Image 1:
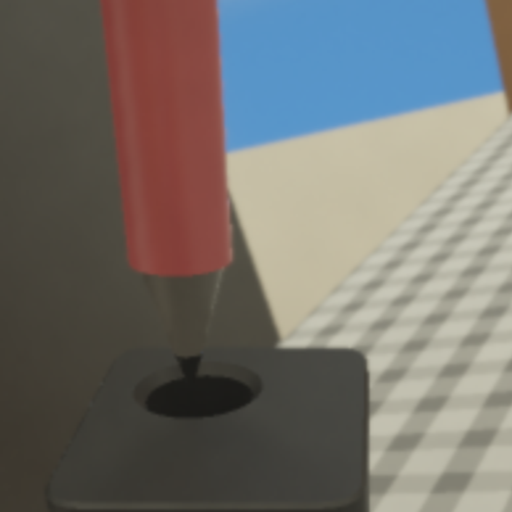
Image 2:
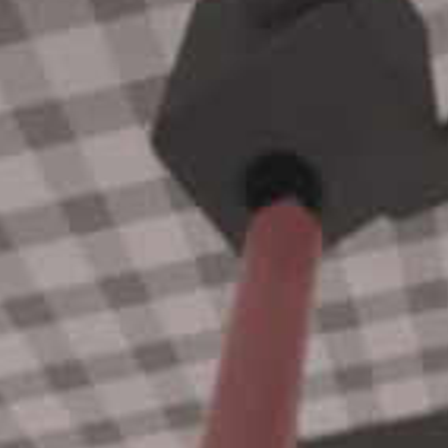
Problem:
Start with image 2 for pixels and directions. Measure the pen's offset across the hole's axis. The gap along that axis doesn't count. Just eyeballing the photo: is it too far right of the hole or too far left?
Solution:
It's too far right.

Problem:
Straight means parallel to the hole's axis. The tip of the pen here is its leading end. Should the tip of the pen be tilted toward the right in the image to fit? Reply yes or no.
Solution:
no

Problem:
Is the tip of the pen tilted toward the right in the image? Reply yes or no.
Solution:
yes

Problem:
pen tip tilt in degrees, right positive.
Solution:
2

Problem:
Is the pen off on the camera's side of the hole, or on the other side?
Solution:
the camera's side

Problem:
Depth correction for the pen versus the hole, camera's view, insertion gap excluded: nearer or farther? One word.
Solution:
farther
